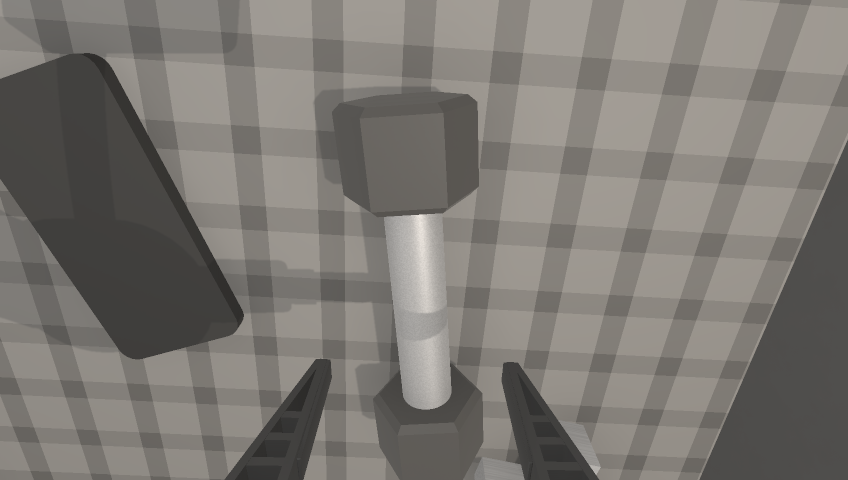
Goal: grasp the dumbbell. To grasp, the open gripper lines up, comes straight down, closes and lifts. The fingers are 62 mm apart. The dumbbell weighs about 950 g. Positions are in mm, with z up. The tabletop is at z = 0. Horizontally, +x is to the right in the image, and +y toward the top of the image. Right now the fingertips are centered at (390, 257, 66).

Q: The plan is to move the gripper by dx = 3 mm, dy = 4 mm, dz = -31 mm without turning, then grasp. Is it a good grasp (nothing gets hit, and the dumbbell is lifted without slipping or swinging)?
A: No
